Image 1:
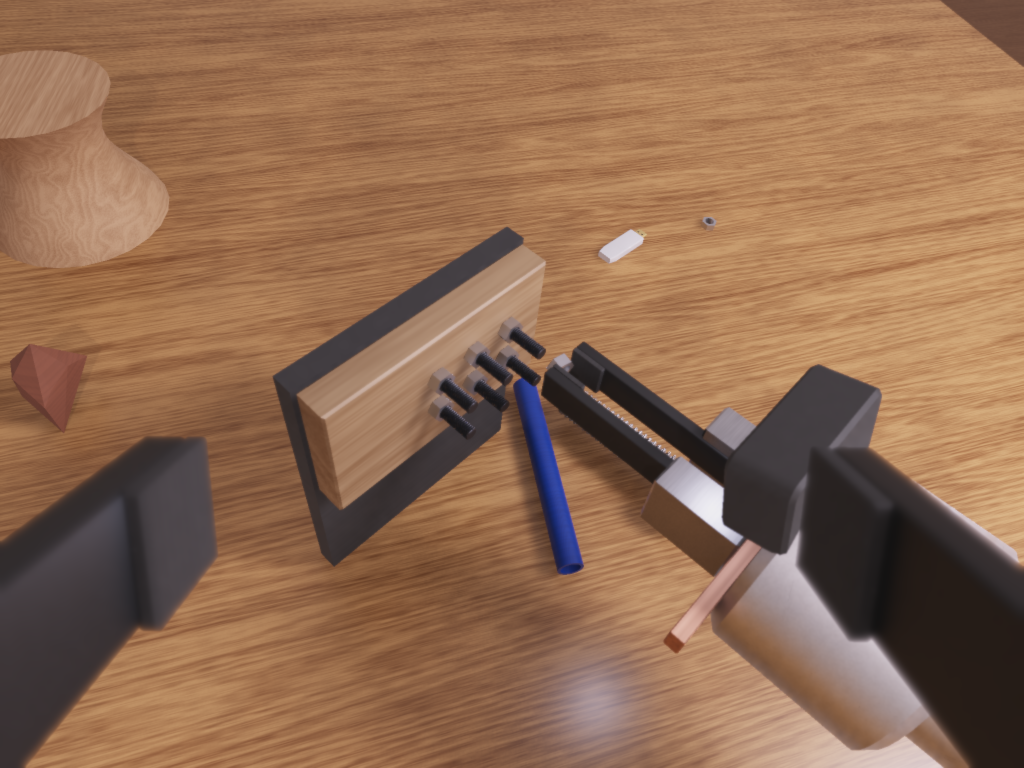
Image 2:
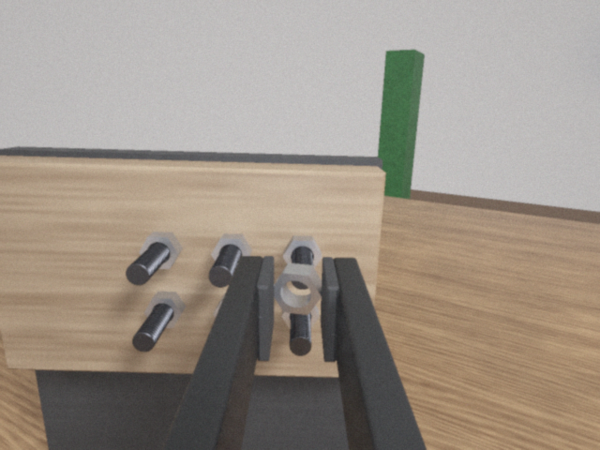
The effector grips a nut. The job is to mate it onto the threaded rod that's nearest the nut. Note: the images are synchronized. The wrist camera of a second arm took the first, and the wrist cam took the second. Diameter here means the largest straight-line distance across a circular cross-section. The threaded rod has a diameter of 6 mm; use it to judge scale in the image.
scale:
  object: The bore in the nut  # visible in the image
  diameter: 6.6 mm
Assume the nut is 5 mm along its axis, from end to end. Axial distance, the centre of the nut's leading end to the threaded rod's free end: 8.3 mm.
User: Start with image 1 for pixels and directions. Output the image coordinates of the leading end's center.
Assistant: (556, 362)
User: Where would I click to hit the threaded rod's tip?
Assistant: (541, 354)
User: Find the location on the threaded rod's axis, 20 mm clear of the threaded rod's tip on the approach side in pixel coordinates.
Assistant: (577, 381)
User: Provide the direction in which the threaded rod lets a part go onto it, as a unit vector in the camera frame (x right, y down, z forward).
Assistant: [-0.72, -0.58, 0.37]
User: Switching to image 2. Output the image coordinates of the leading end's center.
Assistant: (300, 282)
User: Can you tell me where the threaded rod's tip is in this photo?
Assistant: (302, 279)
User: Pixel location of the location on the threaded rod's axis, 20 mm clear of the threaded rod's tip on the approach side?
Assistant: (303, 319)
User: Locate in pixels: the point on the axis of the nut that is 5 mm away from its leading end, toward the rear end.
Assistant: (295, 294)
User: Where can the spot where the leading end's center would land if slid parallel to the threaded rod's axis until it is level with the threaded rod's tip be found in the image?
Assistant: (300, 268)
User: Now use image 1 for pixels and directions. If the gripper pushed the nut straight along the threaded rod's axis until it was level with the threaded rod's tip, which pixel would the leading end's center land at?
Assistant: (541, 350)
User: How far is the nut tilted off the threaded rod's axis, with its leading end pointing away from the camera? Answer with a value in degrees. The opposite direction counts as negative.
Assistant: 2
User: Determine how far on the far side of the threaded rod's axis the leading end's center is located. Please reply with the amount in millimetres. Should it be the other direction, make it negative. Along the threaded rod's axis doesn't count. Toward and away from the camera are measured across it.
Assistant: -2.6
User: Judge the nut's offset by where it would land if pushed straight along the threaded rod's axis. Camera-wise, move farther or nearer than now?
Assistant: Farther
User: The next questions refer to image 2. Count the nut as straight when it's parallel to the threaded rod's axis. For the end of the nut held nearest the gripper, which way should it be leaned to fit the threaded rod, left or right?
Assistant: right
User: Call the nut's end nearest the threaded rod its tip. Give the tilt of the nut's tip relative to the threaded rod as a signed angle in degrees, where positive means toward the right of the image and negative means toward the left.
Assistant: +11°
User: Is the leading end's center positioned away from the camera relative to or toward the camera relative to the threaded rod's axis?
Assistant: Toward
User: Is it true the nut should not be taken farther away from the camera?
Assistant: No
